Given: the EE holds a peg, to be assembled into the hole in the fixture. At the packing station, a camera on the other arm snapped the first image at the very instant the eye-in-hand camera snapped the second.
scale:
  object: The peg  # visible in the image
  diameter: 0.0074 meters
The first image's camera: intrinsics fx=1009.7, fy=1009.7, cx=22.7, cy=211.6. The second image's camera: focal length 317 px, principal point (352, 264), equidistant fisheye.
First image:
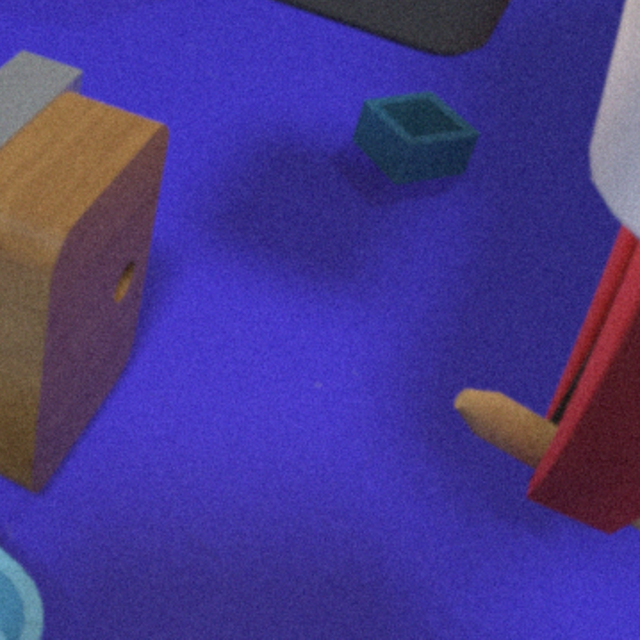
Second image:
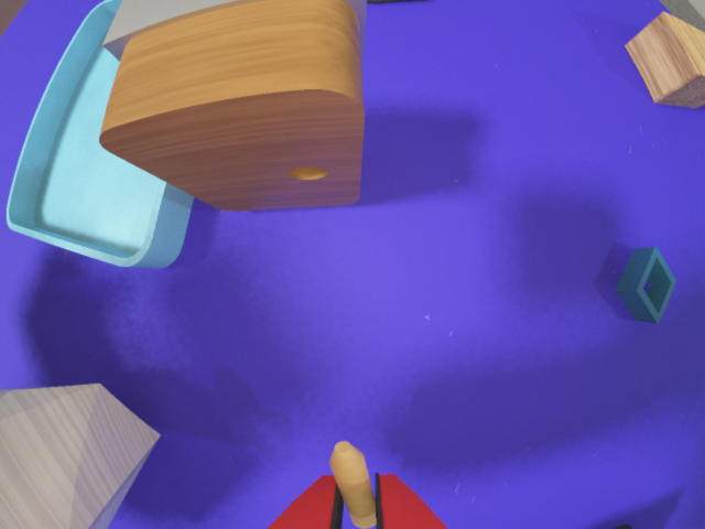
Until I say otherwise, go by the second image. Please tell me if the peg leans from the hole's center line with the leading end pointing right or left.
Left
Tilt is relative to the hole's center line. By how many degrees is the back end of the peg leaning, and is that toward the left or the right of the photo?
10°, toward the right.
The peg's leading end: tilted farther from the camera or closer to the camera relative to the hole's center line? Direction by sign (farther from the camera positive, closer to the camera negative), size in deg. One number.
-18
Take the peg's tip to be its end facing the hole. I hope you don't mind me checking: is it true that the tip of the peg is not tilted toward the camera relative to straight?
No
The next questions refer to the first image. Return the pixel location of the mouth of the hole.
(124, 281)
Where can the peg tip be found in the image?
(461, 398)
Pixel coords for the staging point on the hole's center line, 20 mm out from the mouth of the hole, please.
(236, 327)
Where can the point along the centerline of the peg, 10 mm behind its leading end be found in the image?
(519, 432)
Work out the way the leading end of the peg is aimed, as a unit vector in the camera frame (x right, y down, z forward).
[-0.86, -0.51, 0.05]
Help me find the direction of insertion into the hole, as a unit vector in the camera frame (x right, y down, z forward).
[-0.86, -0.35, 0.36]
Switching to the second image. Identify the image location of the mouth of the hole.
(307, 173)
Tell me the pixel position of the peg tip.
(342, 447)
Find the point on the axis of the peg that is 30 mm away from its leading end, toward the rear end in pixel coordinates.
(364, 513)
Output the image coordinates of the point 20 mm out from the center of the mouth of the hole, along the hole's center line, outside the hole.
(309, 277)
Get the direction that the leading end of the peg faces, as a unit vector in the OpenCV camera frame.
[-0.17, -0.95, -0.28]
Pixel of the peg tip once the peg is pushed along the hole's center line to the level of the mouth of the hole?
(332, 172)
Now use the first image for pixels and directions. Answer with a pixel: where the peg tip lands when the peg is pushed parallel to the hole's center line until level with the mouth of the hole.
(136, 266)
